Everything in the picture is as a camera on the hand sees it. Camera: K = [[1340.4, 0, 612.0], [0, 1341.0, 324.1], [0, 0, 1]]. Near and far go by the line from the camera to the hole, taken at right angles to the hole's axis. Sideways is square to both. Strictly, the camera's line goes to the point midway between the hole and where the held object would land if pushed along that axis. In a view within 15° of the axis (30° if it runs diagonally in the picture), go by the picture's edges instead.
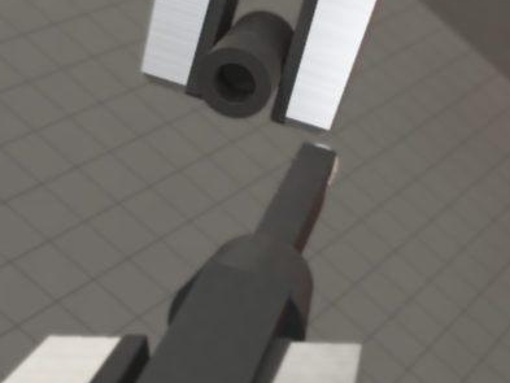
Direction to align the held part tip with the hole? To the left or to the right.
Left
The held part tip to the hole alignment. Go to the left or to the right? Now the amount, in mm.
Left, 16.3 mm
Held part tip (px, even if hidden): x=320, y=159
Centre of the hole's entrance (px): x=233, y=83
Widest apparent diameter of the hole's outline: 43 px
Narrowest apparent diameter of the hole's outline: 38 px
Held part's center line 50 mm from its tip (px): x=245, y=313
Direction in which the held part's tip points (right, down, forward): [-0.02, -0.46, 0.89]
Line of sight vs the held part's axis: 23°
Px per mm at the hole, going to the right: 6.8
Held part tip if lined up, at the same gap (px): x=209, y=115
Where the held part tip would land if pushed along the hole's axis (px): x=337, y=124
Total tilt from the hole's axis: 0°
